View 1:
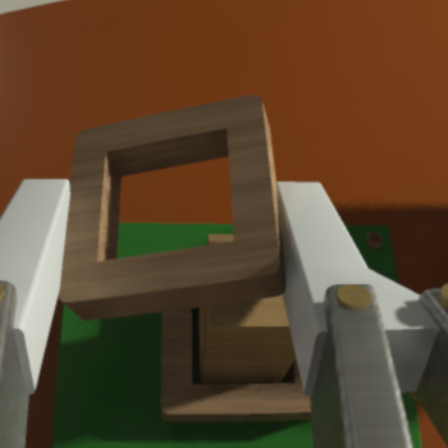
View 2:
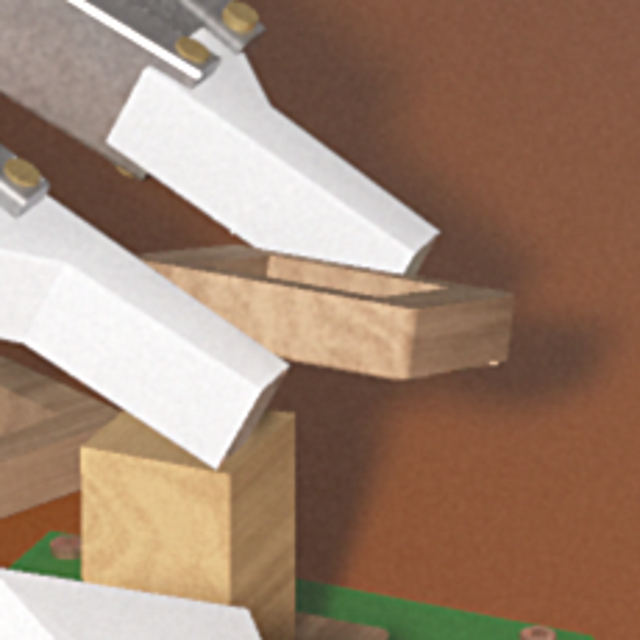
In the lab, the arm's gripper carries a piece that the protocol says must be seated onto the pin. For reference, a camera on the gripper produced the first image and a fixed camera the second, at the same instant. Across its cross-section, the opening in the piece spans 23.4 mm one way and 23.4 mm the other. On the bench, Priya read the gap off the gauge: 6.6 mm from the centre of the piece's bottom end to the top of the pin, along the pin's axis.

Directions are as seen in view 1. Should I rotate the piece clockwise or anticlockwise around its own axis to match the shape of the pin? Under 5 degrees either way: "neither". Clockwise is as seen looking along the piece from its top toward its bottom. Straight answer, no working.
neither
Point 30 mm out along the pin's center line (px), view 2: (187, 192)
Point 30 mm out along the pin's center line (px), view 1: (287, 189)
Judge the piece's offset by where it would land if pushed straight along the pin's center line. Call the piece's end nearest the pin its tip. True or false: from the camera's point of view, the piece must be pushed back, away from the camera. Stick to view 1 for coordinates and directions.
False
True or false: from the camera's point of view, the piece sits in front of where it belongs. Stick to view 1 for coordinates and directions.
False
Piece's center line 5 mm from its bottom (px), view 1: (169, 202)
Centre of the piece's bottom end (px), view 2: (313, 344)
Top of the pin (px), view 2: (189, 430)
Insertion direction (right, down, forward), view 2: [0.01, 0.95, 0.30]
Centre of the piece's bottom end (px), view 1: (178, 217)
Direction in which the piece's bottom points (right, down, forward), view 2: [-0.14, 0.99, 0.03]
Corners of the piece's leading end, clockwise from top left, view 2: (109, 326), (230, 310), (510, 362), (404, 381)
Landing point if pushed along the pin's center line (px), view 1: (177, 234)
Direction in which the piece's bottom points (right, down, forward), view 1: [0.28, 0.51, 0.82]
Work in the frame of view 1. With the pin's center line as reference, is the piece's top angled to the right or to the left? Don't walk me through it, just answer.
Left
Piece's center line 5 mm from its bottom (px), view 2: (319, 303)
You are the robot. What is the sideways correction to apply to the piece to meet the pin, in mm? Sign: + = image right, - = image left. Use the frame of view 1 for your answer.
+16.8 mm
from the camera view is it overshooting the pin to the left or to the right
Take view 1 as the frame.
to the left
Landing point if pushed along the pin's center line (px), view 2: (313, 395)
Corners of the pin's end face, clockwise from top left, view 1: (208, 234), (305, 235), (314, 325), (210, 326)
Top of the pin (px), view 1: (260, 278)
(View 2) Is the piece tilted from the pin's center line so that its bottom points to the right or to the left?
Left
